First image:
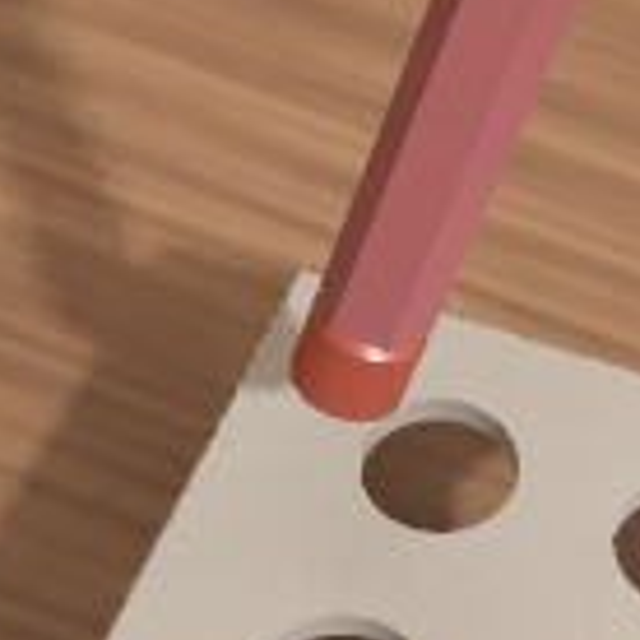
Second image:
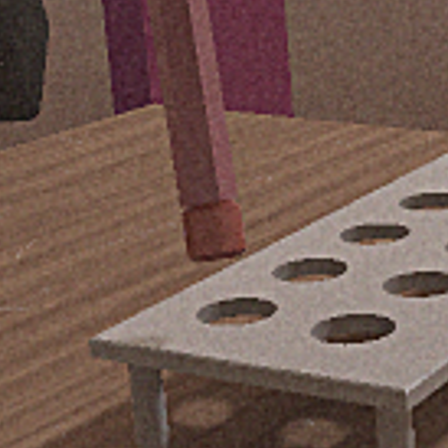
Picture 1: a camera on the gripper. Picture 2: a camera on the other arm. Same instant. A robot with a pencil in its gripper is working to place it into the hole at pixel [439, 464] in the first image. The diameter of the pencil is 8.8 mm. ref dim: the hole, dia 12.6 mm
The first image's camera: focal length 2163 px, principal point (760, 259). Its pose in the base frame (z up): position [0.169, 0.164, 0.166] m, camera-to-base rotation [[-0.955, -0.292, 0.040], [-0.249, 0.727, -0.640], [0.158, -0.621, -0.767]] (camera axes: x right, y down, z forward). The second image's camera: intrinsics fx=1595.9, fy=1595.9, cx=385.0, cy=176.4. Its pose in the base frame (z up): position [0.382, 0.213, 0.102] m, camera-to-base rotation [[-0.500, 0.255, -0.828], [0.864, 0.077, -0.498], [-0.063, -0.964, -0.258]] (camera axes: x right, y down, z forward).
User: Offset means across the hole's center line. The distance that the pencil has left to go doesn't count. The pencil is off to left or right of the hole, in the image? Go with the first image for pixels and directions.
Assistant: Left
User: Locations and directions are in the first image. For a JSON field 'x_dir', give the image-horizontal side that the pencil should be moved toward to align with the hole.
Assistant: right
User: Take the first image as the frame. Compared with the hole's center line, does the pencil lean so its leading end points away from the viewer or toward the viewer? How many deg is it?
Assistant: 9° toward
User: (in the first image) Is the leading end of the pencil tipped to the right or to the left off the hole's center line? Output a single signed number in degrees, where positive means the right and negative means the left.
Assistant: -15
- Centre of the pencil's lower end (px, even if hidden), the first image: (343, 387)
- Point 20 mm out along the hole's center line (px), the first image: (451, 312)
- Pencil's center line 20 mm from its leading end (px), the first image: (423, 193)
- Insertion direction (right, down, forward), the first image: [-0.16, 0.62, 0.77]
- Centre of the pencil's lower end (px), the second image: (218, 259)
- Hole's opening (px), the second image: (236, 311)
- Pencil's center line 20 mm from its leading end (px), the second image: (197, 126)
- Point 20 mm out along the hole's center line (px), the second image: (224, 186)
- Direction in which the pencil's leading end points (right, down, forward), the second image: [0.16, 0.99, -0.03]
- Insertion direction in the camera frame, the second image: [0.06, 0.96, 0.26]
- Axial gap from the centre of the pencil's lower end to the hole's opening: 10.9 mm
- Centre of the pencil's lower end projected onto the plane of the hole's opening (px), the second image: (225, 329)
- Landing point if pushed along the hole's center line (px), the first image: (341, 466)
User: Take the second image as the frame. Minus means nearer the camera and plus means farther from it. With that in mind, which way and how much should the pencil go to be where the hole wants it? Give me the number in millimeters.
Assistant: +7.3 mm
